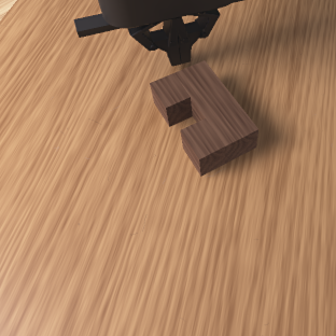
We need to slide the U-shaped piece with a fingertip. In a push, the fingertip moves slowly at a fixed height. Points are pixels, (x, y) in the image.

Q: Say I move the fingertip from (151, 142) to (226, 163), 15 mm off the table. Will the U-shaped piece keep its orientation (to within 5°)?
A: No
